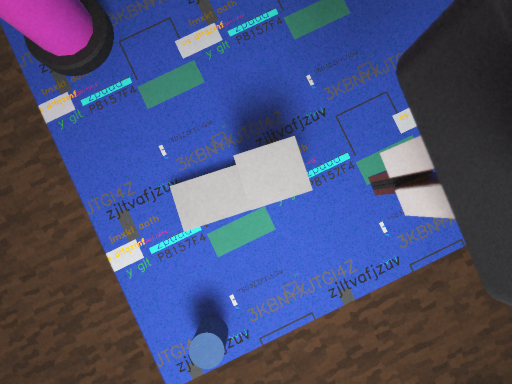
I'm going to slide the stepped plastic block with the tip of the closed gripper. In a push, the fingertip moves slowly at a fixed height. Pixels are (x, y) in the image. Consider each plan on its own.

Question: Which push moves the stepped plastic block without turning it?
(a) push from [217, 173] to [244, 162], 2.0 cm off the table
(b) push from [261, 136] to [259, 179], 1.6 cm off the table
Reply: (b)

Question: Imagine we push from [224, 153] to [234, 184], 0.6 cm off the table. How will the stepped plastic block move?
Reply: It slides, and turns counterclockwise by about 30° (seen from above).

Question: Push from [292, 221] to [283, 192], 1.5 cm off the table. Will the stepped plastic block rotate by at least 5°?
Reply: Yes

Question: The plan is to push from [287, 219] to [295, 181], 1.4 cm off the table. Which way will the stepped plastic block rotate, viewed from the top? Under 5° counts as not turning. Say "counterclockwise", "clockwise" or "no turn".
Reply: counterclockwise

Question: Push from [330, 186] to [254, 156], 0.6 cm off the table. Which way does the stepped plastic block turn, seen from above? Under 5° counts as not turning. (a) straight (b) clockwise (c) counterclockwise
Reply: c
